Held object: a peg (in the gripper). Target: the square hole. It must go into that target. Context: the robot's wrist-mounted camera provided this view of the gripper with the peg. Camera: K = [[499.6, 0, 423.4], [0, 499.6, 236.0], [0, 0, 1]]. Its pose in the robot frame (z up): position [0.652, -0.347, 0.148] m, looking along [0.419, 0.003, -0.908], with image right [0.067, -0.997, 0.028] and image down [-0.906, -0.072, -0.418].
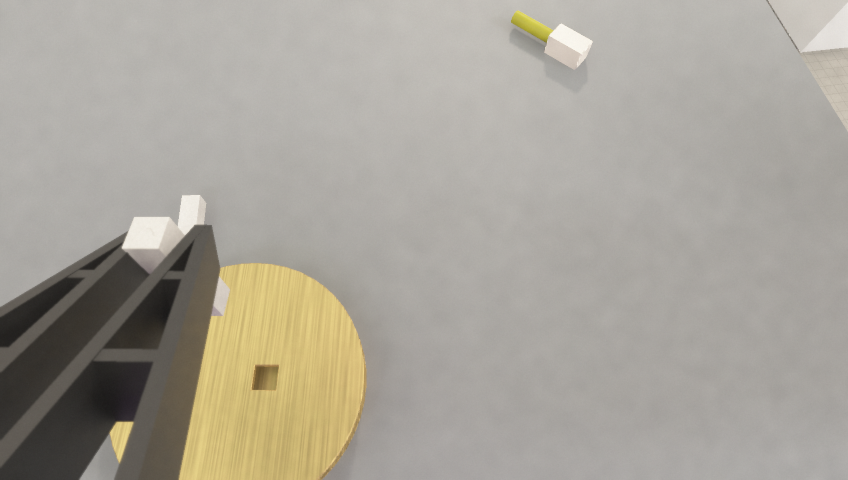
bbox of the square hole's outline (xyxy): [251, 365, 278, 389]
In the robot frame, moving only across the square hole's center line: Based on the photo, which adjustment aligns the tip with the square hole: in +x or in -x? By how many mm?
-x, 9.2 mm
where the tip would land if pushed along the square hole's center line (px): (269, 350)
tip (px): (212, 302)
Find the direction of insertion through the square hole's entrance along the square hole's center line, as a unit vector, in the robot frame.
[0.00, 0.00, -1.00]
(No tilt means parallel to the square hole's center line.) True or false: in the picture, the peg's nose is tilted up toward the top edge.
False
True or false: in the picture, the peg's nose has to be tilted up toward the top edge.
True
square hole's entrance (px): (264, 377)
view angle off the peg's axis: 35 degrees
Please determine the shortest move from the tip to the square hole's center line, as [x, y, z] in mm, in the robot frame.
[-9.2, -0.1, 0.0]
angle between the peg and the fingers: 60 degrees
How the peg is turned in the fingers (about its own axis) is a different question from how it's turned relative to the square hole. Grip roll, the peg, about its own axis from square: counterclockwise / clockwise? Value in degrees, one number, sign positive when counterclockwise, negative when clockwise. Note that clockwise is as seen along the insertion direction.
-1
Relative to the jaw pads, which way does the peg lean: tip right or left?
right
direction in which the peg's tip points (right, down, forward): [0.04, 0.53, 0.85]
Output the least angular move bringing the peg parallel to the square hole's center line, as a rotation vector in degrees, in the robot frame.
[4, -7, 0]
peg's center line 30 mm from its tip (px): (151, 238)
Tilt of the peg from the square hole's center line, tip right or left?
right
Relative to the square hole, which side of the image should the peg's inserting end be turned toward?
Left
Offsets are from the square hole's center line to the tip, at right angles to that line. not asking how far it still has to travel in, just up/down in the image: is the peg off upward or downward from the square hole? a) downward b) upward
b
